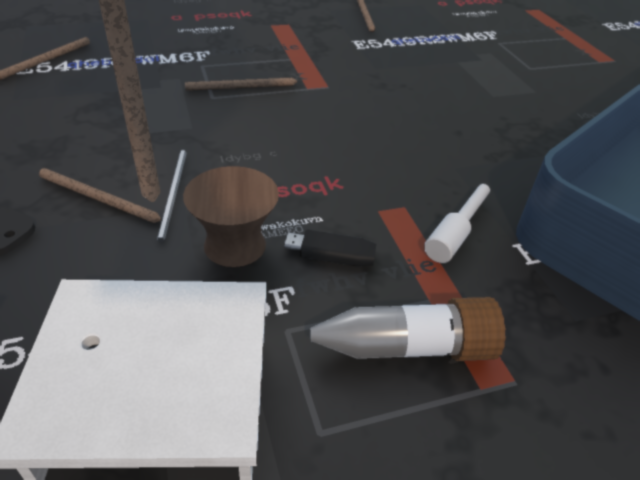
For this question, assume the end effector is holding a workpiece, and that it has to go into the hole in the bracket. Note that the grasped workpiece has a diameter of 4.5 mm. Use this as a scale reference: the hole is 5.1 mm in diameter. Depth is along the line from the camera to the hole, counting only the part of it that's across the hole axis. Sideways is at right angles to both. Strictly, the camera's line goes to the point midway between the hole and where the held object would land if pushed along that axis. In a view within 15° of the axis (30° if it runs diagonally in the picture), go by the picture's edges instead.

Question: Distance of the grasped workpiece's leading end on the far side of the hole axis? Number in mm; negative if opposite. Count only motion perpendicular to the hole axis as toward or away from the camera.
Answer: 1.5
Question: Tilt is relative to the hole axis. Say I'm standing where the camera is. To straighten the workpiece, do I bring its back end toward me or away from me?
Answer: Away
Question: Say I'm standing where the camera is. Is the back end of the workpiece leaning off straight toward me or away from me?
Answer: Toward
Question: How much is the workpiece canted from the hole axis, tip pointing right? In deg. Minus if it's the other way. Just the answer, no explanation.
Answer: 1
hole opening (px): (90, 341)
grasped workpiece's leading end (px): (152, 200)
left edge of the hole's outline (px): (80, 344)
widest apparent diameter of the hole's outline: 20 px
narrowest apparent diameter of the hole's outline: 13 px
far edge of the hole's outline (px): (89, 335)
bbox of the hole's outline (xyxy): [80, 334, 99, 348]
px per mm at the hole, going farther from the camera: 2.7
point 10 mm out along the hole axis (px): (81, 319)
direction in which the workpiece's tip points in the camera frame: [-0.07, 0.70, 0.71]
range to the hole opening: 17.3 cm
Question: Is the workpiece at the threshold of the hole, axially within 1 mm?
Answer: no
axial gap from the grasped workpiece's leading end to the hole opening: 43.2 mm
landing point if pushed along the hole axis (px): (174, 312)
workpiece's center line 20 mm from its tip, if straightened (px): (139, 130)
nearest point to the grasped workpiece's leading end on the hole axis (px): (47, 228)
